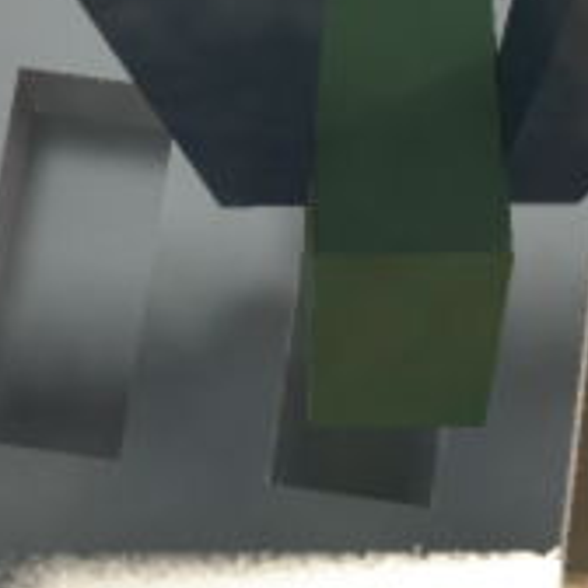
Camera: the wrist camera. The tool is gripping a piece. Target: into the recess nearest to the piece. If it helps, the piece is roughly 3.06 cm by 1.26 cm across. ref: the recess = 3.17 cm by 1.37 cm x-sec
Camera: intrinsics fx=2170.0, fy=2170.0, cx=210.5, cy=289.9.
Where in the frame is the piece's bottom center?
(388, 249)
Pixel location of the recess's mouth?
(378, 304)
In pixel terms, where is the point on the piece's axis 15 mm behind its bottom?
(398, 132)
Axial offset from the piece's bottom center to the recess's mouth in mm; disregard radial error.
Can't tell exactly from nearly end-on: about 0 to 18 mm. A look from the side would settle it.
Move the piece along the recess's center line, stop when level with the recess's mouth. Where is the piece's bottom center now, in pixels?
(379, 291)
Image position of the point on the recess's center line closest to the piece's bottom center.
(386, 262)
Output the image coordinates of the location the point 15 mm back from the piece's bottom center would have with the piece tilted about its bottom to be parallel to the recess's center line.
(400, 192)
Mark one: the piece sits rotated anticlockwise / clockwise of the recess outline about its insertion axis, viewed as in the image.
anticlockwise
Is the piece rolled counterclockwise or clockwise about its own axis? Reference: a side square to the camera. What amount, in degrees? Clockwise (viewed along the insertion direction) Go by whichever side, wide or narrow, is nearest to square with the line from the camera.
6 degrees counterclockwise
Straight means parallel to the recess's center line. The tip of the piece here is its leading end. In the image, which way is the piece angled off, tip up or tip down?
Tip down
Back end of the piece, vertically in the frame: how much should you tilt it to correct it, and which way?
18°, down
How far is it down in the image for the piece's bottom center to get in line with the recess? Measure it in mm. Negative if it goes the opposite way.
1
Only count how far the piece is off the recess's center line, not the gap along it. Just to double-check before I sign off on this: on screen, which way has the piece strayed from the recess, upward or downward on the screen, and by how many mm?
Upward, 1 mm
